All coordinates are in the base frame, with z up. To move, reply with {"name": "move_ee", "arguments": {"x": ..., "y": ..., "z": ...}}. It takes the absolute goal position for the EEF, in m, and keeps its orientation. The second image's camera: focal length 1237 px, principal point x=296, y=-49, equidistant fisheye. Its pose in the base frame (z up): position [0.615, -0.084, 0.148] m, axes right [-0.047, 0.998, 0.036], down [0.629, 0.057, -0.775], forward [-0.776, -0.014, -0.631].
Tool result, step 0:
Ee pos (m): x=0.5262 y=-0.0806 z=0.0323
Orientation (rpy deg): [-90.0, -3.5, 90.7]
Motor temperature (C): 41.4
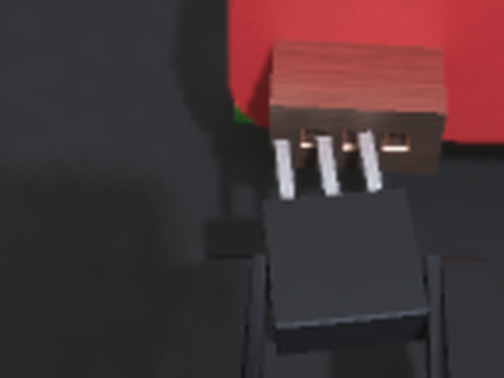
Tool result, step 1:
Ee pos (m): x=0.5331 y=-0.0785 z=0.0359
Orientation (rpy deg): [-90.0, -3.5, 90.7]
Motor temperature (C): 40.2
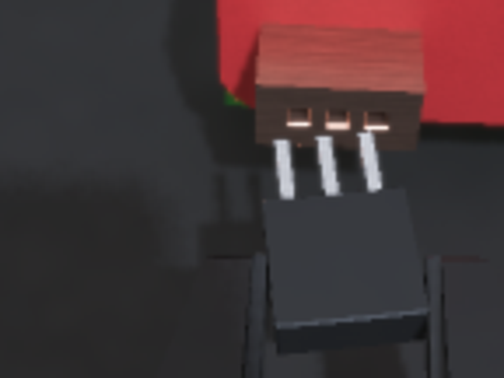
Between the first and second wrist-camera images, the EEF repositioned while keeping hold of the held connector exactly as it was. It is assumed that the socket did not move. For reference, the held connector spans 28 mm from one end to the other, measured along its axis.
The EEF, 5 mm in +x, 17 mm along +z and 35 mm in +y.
{"name": "move_ee", "arguments": {"x": 0.5381, "y": -0.0435, "z": 0.0529}}
